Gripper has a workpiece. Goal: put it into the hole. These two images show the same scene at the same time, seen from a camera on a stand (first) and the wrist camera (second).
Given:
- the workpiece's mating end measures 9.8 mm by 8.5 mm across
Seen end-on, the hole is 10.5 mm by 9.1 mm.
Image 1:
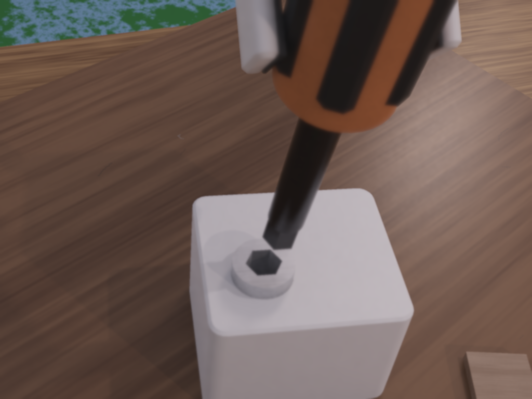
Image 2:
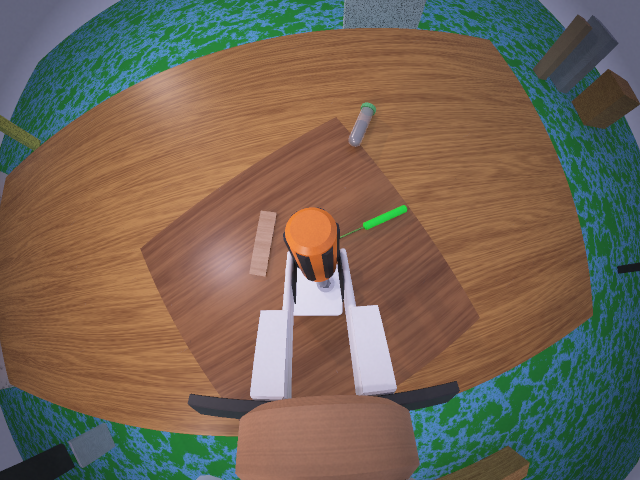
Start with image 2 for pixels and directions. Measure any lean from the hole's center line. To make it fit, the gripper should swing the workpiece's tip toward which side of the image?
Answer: Left

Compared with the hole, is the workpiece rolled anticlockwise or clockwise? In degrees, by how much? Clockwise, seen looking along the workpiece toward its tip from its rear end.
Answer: anticlockwise, 2°

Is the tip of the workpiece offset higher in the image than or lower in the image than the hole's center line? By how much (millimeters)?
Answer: higher, 0.4 mm

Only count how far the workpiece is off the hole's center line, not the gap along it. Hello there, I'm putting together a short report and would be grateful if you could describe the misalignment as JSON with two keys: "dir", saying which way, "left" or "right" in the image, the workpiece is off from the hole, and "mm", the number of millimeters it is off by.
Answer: {"dir": "left", "mm": 3.1}

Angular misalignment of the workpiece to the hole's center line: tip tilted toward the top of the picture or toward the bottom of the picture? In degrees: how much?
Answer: down, 12°

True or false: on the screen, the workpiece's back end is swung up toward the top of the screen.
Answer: True
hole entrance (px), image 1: (264, 262)
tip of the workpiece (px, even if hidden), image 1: (279, 236)
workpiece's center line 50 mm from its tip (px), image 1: (321, 121)
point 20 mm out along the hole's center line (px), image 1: (271, 213)
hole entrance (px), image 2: (325, 283)
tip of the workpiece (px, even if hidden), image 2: (322, 282)
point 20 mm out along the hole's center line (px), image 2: (325, 283)
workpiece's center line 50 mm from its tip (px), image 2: (319, 269)
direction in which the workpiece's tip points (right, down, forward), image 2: [0.06, 0.37, 0.93]
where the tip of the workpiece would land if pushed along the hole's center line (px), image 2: (322, 283)
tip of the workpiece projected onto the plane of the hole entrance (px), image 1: (275, 262)

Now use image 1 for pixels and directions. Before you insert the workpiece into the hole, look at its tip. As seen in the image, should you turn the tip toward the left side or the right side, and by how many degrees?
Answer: The right side, 6 degrees

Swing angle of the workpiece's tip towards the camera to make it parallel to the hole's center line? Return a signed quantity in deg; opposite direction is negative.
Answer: 11

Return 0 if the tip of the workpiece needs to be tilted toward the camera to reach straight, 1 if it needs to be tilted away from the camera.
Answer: 0
